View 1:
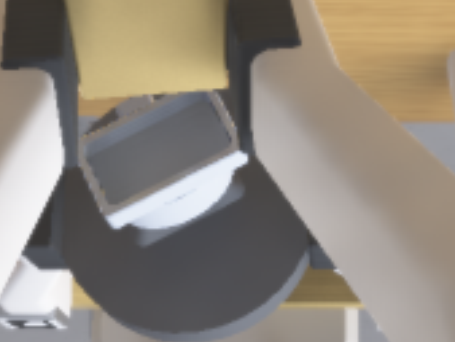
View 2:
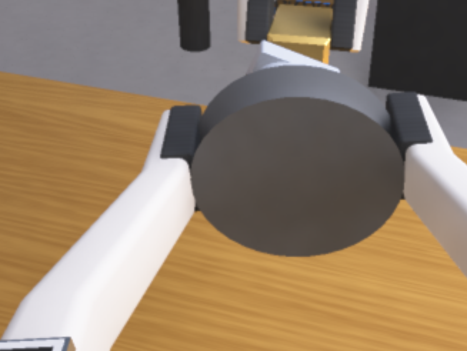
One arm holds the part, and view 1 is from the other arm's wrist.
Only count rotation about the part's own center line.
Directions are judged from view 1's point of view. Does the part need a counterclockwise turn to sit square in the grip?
No
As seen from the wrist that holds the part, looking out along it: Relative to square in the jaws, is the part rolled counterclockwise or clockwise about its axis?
Clockwise
